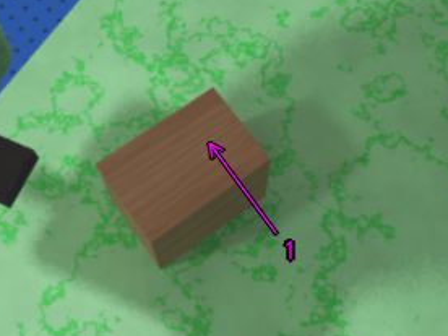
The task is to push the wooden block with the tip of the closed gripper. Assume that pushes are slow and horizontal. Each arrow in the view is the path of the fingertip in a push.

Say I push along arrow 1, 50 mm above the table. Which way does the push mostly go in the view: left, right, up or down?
up

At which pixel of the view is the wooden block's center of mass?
(186, 181)

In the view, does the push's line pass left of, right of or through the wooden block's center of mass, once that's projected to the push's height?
Right of it

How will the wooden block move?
It slides, and turns counterclockwise by about 50° (seen from above).
